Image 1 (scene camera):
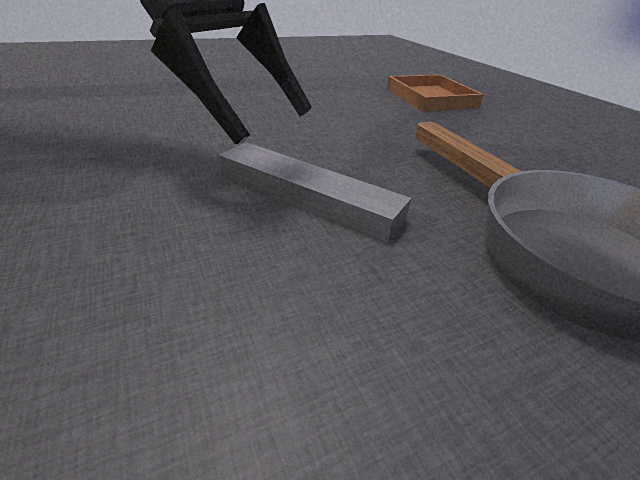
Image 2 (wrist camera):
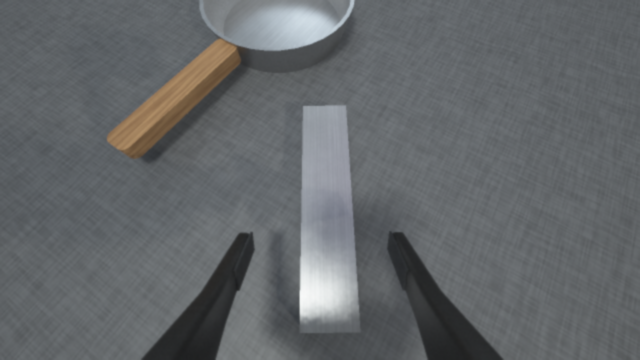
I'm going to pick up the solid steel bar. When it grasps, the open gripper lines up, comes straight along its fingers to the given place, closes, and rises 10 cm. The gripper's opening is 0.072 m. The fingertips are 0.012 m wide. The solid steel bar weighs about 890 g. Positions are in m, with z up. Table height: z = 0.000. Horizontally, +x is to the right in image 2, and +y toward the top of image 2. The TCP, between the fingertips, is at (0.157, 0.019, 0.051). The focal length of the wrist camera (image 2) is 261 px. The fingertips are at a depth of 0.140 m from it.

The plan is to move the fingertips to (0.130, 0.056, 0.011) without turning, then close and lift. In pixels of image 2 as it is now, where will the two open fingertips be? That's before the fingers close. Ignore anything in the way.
(234, 199) and (332, 199)

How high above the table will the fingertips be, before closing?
0.011 m

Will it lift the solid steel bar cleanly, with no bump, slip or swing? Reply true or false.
false
